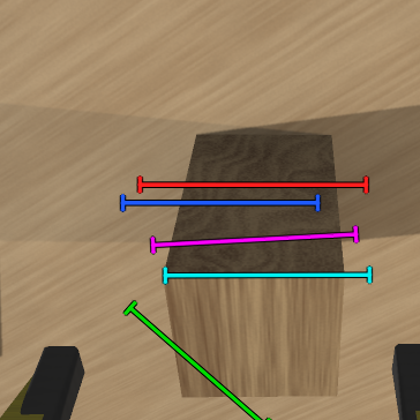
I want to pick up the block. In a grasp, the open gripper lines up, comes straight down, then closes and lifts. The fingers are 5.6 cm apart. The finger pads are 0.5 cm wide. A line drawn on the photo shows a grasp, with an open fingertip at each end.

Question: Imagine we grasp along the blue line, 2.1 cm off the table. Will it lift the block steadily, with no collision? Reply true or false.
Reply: false
